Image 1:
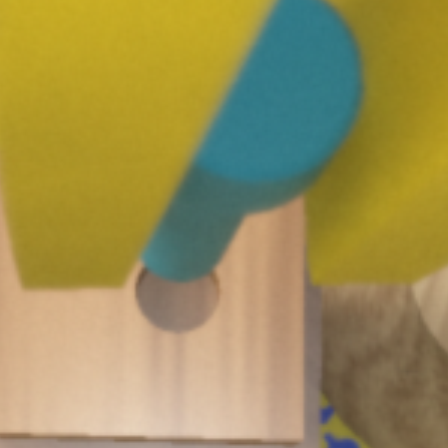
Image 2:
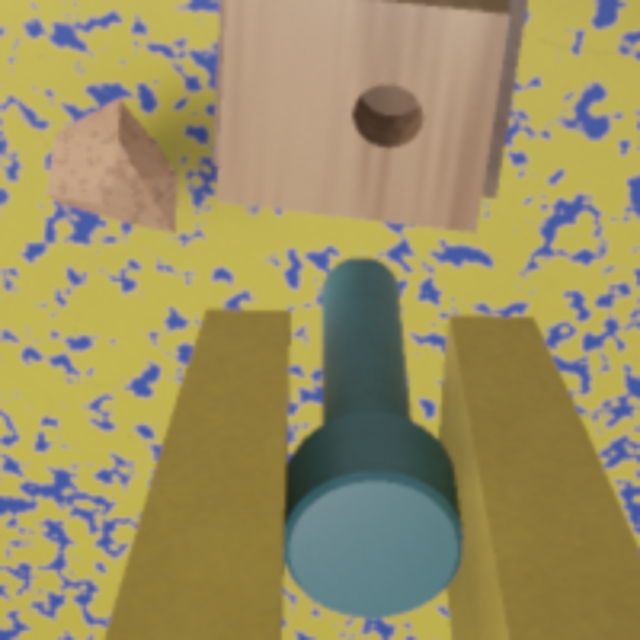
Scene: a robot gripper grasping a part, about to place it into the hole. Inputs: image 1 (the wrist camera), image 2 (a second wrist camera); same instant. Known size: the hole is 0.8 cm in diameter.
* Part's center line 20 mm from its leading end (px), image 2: (366, 407)
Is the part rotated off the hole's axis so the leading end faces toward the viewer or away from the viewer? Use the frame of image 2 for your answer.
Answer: Away
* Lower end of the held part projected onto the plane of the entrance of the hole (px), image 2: (387, 115)
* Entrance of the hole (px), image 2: (387, 116)
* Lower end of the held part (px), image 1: (180, 236)
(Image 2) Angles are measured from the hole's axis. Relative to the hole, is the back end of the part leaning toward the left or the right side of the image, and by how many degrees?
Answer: Toward the right side, 5 degrees
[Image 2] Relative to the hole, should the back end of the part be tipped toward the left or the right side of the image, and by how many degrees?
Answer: Toward the left side, 5 degrees
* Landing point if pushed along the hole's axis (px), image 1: (176, 290)
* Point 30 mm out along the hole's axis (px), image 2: (366, 258)
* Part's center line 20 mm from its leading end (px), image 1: (213, 163)
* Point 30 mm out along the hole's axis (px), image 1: (180, 248)
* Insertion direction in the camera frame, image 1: [0.12, 0.14, 0.98]
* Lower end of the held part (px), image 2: (360, 291)
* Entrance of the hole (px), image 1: (177, 291)
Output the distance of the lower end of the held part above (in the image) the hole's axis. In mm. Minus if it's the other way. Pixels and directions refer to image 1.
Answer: 0.1
